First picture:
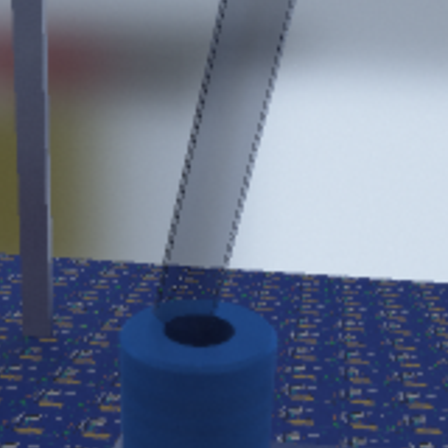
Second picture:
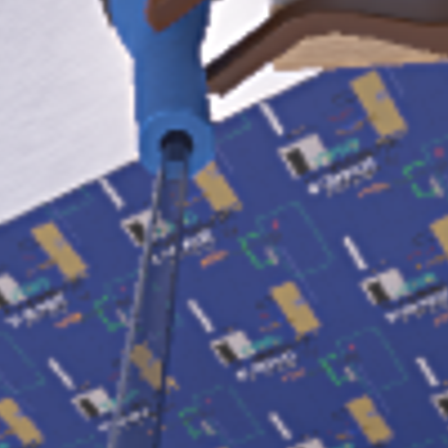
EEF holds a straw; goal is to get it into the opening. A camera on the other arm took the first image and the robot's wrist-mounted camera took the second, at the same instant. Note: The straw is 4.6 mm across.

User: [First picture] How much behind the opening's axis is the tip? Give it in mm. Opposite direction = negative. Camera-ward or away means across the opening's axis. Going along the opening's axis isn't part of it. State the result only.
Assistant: 1.2

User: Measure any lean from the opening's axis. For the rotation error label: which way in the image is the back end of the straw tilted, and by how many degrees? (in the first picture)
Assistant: Right, 11°

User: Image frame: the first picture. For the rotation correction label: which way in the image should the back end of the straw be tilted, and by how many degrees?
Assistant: Left, 11°
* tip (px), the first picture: (183, 315)
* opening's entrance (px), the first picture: (199, 330)
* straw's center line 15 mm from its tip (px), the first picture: (229, 120)
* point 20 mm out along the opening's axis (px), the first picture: (206, 48)
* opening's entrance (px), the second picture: (176, 145)
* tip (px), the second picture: (175, 157)
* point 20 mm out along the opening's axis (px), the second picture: (184, 213)
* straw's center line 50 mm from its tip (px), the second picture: (156, 292)
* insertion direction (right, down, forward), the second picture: [-0.05, -0.58, 0.81]
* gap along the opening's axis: 0.6 mm
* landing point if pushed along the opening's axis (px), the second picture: (175, 156)
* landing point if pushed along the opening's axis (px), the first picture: (183, 322)

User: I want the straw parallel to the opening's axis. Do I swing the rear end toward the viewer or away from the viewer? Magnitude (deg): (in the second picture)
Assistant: away, 10°

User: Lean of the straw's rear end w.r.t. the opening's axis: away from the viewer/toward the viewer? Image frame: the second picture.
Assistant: toward
